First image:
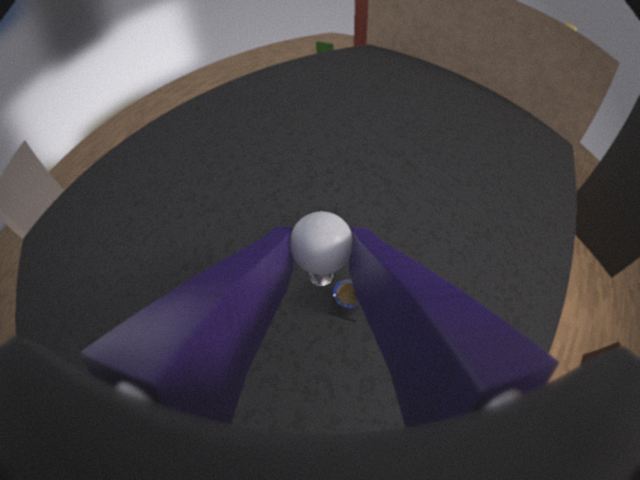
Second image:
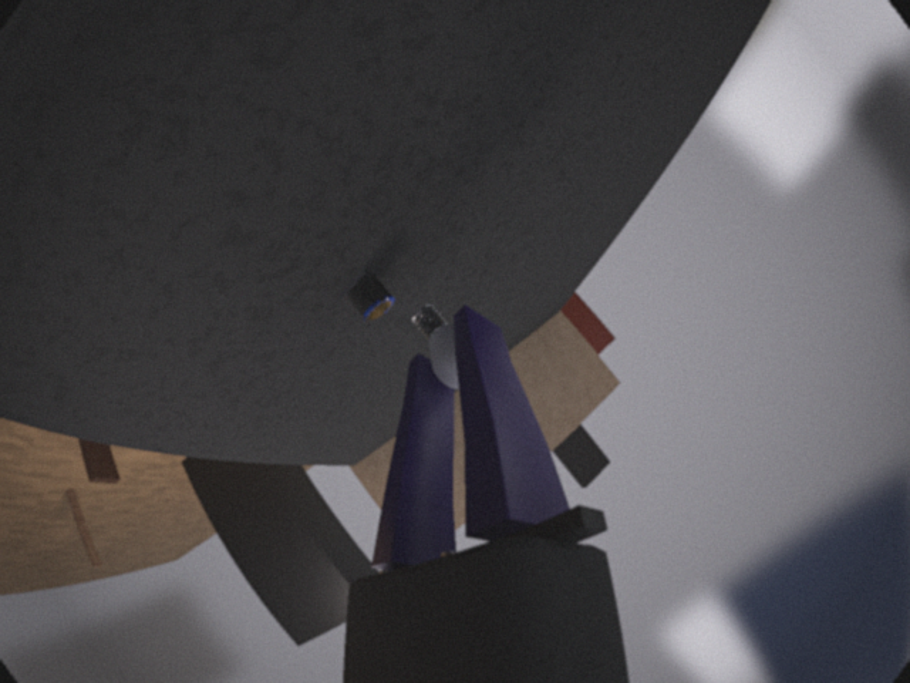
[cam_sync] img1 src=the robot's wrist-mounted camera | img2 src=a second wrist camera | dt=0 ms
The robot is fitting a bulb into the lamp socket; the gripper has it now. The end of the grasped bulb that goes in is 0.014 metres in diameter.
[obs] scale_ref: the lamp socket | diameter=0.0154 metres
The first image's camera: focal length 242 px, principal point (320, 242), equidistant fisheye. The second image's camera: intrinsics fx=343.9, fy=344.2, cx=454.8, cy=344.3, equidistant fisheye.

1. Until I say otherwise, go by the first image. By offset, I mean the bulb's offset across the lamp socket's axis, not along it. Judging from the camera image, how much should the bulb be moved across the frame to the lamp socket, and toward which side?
18.3 mm toward the right
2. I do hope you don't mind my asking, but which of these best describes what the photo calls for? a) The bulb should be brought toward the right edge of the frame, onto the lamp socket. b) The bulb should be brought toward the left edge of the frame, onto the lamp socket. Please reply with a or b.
a
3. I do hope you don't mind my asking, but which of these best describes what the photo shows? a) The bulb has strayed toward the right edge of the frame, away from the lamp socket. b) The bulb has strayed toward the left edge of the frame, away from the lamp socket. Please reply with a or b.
b
